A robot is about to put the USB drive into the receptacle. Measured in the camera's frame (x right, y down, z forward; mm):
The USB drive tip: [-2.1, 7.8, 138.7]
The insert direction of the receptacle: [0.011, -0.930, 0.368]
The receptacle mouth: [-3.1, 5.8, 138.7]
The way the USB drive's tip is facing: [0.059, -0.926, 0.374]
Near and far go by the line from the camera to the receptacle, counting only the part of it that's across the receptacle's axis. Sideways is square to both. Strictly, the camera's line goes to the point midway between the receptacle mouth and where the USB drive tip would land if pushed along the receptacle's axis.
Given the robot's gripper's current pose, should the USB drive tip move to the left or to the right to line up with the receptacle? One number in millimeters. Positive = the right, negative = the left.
-1.0
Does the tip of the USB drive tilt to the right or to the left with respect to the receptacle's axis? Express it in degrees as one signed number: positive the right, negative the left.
3
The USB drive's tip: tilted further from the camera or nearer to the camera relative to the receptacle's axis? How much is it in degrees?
0 degrees
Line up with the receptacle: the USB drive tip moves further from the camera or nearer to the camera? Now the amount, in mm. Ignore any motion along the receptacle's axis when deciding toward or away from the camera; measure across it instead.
Nearer, 0.7 mm
